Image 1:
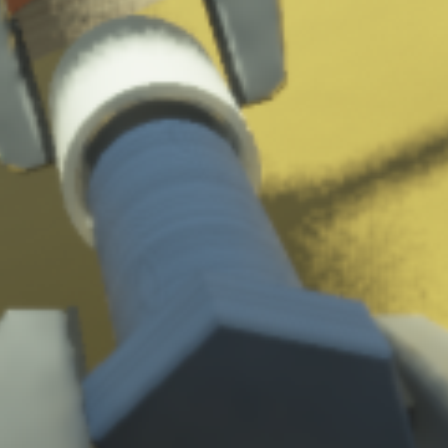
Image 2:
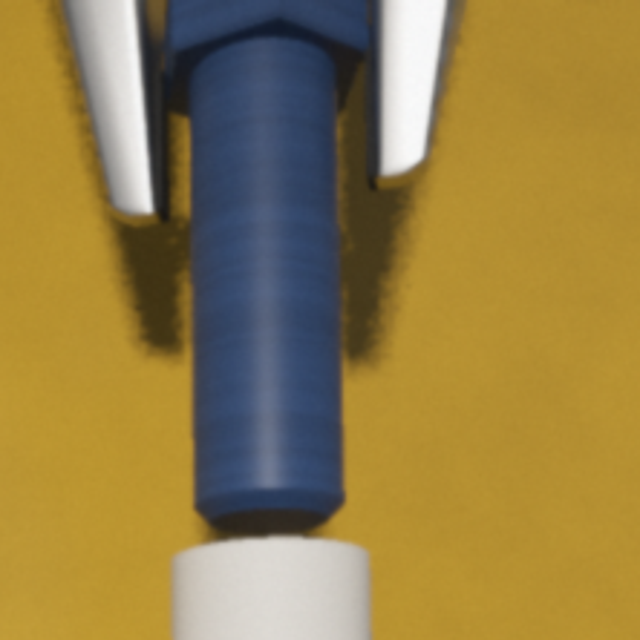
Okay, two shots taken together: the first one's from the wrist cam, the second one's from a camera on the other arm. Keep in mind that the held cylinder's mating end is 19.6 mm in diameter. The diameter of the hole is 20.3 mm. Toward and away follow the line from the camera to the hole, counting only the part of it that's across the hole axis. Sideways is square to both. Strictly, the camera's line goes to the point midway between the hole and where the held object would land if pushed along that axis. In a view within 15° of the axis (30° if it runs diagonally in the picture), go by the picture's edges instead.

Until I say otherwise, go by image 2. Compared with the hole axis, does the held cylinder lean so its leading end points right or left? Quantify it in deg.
0°
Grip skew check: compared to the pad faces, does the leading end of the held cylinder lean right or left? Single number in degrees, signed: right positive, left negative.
0
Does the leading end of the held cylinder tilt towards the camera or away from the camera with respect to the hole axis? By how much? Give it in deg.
0°
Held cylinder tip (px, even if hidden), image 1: (165, 191)
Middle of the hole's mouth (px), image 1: (161, 178)
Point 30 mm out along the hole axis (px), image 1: (191, 265)
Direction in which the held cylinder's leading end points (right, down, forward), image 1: [-0.01, -0.38, 0.92]
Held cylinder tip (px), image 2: (268, 521)
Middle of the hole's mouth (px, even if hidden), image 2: (269, 559)
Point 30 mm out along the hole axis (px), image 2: (265, 336)
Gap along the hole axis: 5.0 mm
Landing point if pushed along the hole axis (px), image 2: (269, 559)
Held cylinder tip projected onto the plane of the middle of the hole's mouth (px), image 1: (161, 178)
